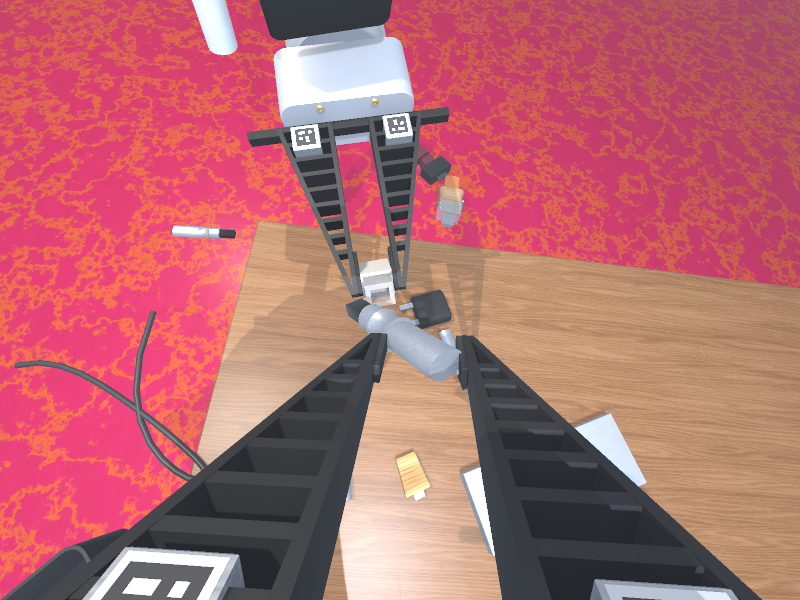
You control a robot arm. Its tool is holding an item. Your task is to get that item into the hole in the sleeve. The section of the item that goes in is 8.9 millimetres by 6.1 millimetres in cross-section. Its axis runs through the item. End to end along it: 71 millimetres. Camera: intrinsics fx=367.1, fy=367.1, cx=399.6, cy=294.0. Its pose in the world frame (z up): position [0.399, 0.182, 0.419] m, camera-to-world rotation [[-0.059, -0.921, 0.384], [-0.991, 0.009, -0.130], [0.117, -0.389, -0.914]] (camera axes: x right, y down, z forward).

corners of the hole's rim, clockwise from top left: (370,290), (388,287), (390,300), (372,303)

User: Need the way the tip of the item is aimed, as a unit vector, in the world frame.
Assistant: [0.57, 0.43, -0.70]

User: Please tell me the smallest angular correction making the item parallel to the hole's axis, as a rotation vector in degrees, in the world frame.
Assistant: [-19, -2, -17]

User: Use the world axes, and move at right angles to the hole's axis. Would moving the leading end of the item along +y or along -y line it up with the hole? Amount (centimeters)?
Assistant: 1.4 cm -y
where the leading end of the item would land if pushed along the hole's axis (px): (354,296)
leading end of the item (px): (354,306)

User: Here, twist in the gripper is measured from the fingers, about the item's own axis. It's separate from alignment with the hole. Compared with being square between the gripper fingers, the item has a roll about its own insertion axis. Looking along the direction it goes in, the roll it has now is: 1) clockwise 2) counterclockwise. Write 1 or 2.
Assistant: 2

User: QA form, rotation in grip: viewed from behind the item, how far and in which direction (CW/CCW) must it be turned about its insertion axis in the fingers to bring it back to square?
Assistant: 11° CW

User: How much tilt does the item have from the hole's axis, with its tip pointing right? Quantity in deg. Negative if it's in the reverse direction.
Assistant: -25

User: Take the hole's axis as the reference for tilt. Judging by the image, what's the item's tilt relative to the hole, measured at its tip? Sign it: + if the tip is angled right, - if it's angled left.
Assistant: -25°

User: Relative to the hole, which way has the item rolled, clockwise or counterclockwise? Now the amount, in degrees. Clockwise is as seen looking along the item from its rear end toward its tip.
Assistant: 4 degrees counterclockwise
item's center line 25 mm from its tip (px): (379,322)
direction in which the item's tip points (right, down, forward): [-0.54, -0.25, 0.80]
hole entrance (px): (380,295)
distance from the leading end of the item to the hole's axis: 1.4 cm
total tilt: 25 degrees
